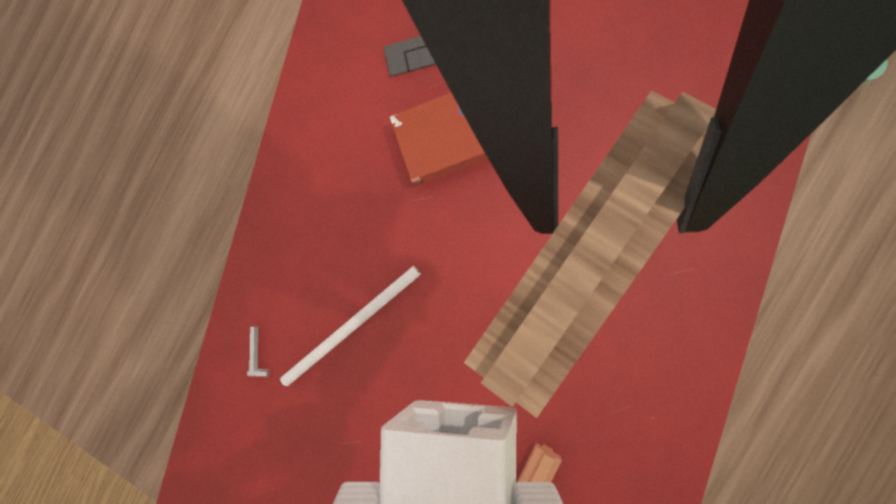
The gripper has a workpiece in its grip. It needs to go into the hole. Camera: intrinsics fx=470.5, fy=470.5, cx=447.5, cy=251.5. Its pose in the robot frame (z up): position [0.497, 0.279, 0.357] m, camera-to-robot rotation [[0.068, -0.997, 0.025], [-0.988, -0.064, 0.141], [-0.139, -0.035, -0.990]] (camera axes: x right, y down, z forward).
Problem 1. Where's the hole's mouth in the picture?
(454, 417)
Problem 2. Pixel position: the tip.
(501, 386)
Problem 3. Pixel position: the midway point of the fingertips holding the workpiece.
(616, 227)
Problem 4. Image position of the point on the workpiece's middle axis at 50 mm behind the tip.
(619, 216)
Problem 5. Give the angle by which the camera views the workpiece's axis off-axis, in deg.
78°
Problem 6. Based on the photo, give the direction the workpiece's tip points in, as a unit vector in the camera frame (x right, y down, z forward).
[-0.56, 0.83, 0.05]
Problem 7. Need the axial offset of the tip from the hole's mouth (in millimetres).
7 mm
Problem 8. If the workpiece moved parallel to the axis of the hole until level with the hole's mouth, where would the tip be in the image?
(501, 414)
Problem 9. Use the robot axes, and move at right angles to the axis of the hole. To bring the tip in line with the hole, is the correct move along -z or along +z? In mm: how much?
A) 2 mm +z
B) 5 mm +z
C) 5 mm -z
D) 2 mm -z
B
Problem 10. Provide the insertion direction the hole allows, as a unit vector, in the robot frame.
[-1.00, -0.06, 0.04]
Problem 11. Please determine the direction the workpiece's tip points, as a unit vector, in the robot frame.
[-0.86, 0.51, 0.00]
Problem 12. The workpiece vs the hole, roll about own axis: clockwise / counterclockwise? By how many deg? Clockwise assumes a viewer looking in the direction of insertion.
0°
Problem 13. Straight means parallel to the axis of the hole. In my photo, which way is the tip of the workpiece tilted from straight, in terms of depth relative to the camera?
Away from the camera
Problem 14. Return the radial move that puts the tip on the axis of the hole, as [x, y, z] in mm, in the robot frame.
[-0.4, 11.0, 4.8]
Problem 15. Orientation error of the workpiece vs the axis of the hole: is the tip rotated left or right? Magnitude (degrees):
left, 34°
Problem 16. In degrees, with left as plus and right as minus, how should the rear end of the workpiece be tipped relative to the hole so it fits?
+34°
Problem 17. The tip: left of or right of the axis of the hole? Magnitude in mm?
right, 11 mm
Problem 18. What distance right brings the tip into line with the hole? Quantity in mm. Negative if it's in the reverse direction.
-11
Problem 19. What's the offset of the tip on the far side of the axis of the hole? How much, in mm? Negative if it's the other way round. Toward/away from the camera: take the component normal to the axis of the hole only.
4
